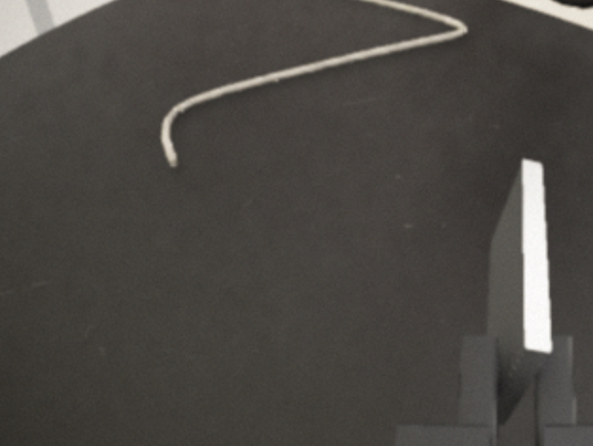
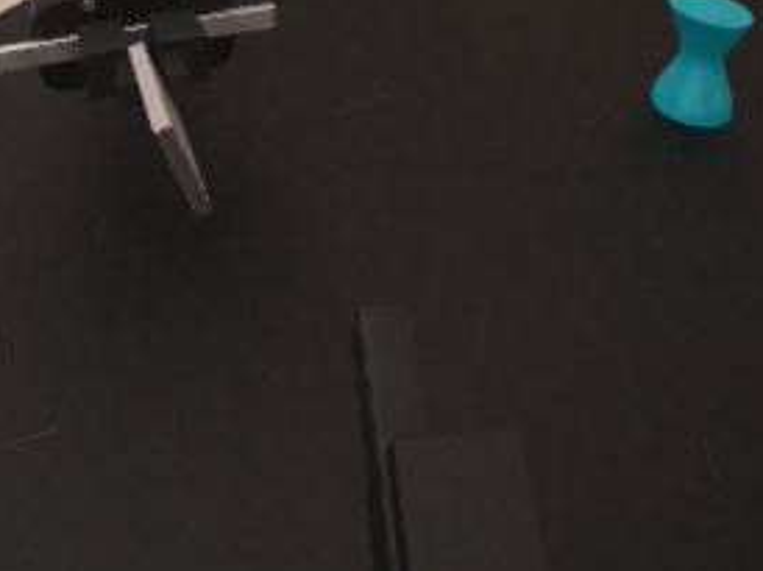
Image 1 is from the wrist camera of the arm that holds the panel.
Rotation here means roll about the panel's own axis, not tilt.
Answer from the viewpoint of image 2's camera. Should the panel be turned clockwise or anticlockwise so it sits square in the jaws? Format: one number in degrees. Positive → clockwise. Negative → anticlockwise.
17
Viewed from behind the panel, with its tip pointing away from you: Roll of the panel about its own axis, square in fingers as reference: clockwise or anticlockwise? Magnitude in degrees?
17 deg clockwise
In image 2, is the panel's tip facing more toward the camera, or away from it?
Toward
